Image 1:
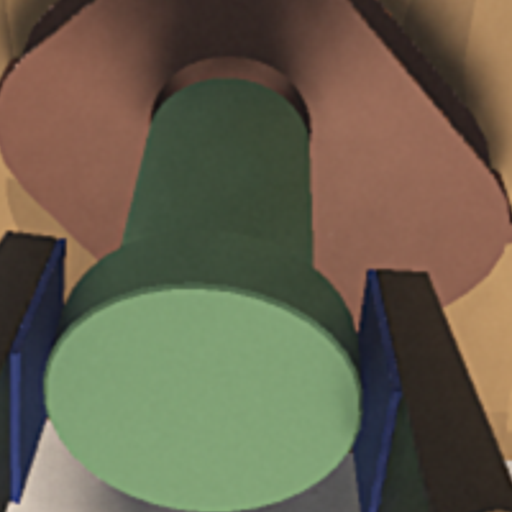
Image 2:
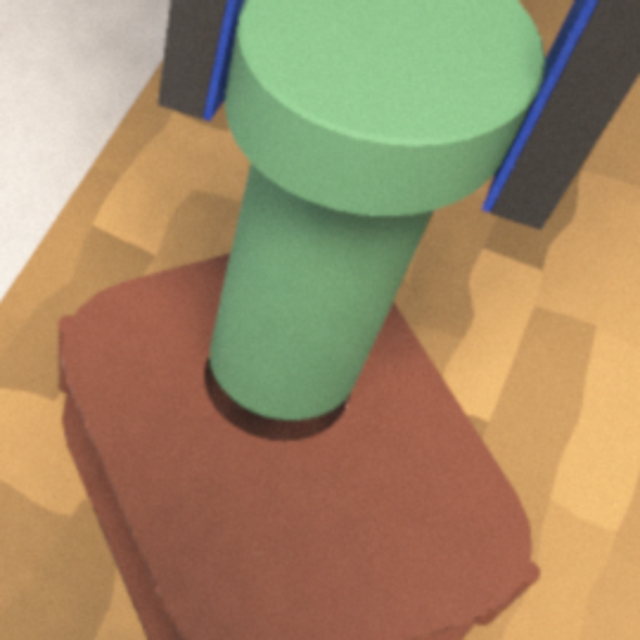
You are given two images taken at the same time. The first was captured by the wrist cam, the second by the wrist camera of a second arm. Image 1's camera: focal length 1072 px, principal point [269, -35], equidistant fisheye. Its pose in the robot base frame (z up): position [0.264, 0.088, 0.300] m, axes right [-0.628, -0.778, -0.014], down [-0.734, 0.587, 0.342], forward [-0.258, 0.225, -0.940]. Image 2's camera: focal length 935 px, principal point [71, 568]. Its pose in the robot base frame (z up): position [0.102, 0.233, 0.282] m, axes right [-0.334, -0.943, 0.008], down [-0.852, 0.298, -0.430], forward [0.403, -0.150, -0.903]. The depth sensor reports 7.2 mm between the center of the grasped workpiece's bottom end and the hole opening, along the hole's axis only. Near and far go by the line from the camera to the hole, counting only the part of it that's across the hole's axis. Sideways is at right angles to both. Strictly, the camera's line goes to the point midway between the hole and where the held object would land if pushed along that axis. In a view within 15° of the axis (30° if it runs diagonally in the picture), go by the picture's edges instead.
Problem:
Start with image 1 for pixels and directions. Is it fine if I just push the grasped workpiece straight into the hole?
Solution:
Yes. It's lined up and straight, so push it straight in.
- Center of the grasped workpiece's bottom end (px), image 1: [228, 151]
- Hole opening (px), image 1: [230, 130]
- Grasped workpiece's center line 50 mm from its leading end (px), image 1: [209, 330]
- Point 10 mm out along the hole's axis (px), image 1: [227, 157]
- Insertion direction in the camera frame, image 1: [0.01, -0.34, 0.94]
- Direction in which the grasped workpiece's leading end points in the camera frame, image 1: [0.02, -0.34, 0.94]
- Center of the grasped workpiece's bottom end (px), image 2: [284, 357]
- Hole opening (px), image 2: [277, 379]
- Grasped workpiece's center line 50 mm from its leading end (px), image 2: [356, 139]
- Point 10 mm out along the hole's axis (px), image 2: [288, 347]
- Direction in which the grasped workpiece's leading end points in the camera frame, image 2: [-0.01, 0.43, 0.90]
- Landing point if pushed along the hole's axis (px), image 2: [276, 380]
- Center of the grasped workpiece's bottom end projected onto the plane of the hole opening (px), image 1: [229, 131]
